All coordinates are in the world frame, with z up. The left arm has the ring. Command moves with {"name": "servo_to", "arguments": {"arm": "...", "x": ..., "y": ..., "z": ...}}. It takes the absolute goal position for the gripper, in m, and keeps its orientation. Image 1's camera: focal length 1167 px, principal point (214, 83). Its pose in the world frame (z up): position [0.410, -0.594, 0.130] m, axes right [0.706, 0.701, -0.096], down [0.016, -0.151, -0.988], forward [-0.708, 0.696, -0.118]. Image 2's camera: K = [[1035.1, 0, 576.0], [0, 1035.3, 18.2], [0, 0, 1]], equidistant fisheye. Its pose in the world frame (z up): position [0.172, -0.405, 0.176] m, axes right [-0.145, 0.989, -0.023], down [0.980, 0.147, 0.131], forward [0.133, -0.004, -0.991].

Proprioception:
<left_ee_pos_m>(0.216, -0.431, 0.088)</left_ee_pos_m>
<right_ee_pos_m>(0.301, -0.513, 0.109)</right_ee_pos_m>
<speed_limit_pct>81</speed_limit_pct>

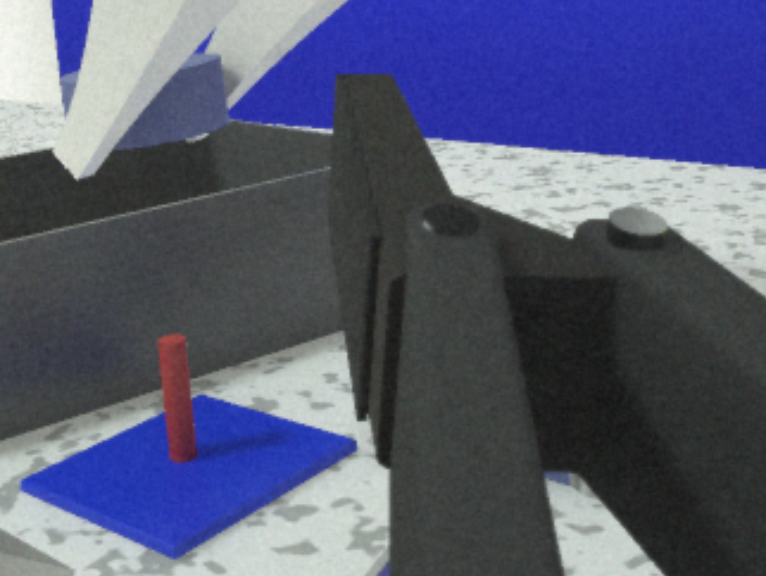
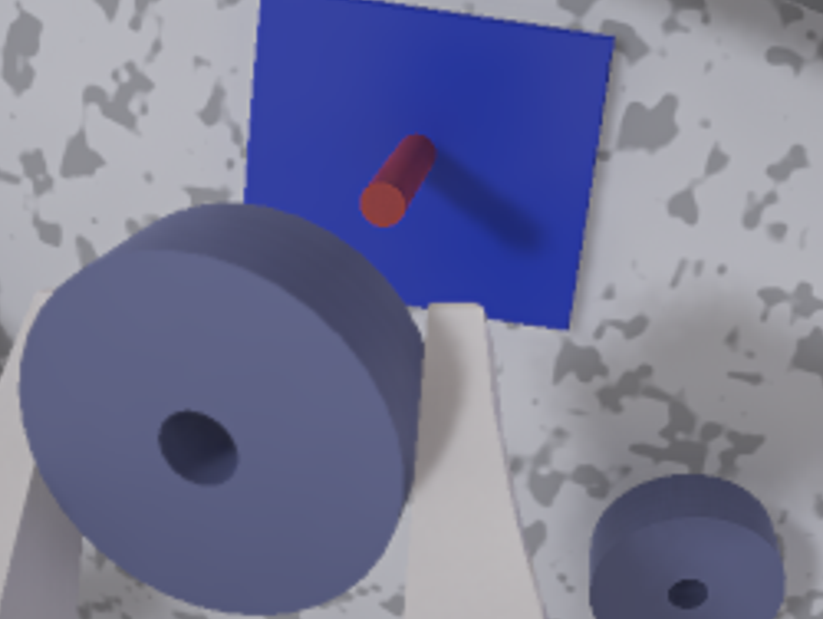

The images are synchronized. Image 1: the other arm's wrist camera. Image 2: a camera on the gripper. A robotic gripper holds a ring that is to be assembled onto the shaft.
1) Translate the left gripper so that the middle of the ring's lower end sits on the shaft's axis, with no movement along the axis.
{"name": "servo_to", "arguments": {"arm": "left", "x": 0.213, "y": -0.429, "z": 0.088}}
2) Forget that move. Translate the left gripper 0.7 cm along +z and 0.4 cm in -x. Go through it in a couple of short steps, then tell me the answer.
Now at (0.216, -0.431, 0.088)
Move by (-0.004, 0.000, 0.007)
x: 0.216 - 0.004 = 0.212
y: -0.431 + 0.000 = -0.431
z: 0.088 + 0.007 = 0.095
Answer: {"name": "servo_to", "arguments": {"arm": "left", "x": 0.212, "y": -0.431, "z": 0.095}}
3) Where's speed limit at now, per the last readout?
81%
